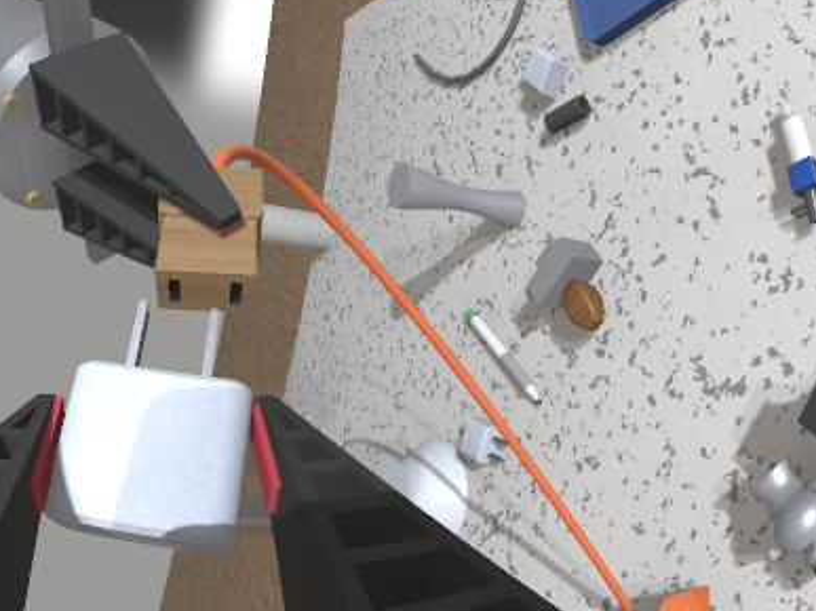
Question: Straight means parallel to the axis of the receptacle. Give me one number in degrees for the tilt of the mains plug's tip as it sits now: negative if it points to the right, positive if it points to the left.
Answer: -3°
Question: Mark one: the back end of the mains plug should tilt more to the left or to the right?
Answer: right
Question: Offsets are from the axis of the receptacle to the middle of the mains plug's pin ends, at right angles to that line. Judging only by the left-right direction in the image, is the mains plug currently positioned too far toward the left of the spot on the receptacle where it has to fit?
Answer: Yes
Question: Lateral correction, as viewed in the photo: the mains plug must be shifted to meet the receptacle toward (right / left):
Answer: Right
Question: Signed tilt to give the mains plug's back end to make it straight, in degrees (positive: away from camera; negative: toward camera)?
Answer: -9°
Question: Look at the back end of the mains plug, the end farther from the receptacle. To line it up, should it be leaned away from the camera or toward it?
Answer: Toward it
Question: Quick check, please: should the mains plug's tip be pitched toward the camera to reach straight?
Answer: No
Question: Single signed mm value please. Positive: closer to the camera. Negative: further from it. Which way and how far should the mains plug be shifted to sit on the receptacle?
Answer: -8.9
